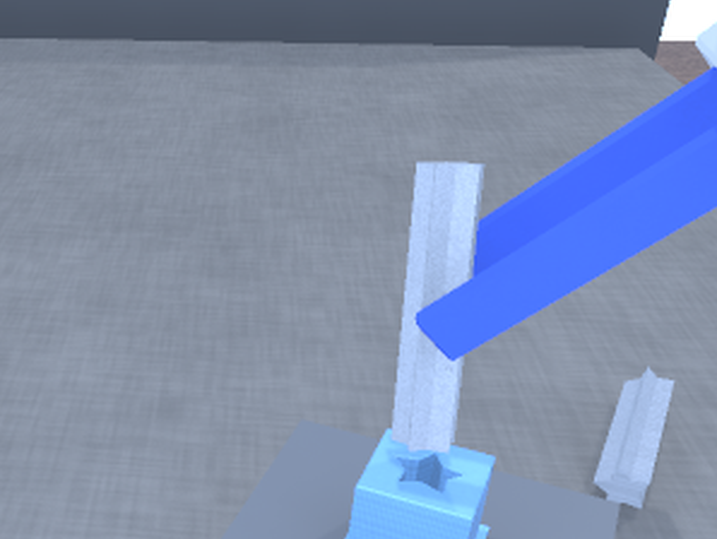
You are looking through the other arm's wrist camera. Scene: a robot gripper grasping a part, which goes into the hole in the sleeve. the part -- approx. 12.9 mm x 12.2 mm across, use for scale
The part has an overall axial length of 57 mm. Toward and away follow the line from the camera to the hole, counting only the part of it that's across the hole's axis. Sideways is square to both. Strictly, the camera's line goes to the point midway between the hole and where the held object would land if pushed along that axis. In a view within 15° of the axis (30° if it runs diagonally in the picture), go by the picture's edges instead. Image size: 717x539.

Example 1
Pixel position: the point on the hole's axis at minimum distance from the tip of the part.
[431, 448]
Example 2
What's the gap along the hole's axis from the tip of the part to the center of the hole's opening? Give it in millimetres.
5.6 mm
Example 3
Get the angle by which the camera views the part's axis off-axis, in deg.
73°
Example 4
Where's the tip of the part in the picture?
[424, 444]
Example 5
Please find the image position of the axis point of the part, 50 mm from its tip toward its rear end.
[448, 202]
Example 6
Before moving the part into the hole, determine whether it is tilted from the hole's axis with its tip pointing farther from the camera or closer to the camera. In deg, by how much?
Closer, 16°
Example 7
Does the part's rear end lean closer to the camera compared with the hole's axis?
No
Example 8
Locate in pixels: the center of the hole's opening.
[427, 470]
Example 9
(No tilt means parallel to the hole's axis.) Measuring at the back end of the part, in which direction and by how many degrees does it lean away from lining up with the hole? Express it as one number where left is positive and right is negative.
+5°
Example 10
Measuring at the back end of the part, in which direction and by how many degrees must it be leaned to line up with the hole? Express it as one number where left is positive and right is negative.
-5°
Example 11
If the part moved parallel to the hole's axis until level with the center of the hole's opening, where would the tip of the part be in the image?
[420, 465]
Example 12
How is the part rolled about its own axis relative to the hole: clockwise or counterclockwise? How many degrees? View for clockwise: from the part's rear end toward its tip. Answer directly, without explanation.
Counterclockwise, 21°
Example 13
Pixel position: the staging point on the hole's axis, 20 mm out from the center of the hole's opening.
[442, 389]
